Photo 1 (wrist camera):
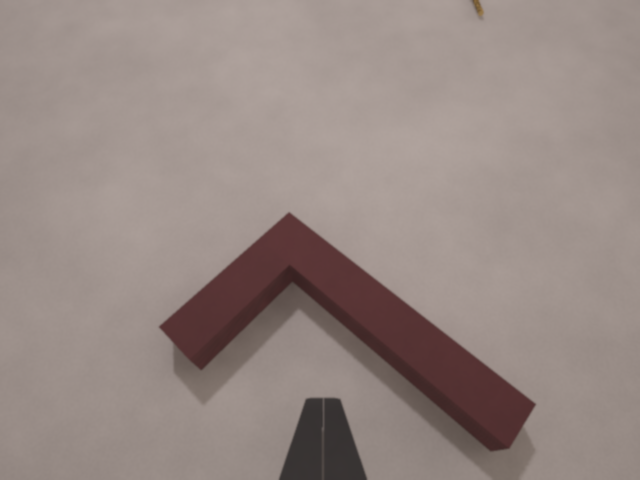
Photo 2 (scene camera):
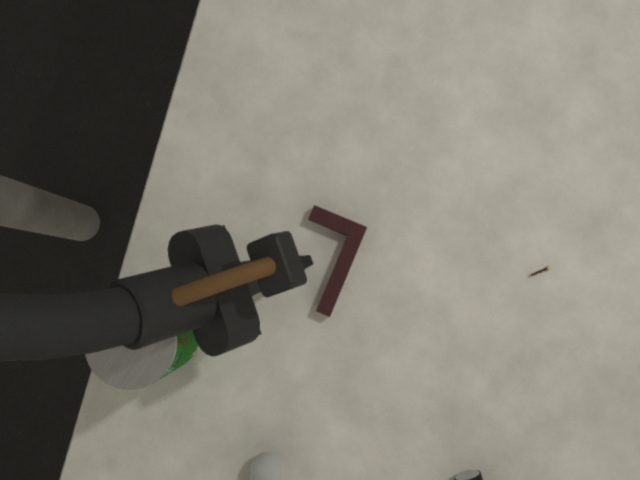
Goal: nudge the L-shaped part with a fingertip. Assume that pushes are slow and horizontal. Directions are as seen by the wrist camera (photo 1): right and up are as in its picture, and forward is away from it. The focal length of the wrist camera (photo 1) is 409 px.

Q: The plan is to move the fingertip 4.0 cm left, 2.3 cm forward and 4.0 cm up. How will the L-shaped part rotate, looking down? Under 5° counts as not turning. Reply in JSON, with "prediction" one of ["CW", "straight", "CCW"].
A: {"prediction": "CW"}

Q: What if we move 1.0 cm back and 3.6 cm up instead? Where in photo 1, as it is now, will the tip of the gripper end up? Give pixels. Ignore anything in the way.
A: [323, 283]
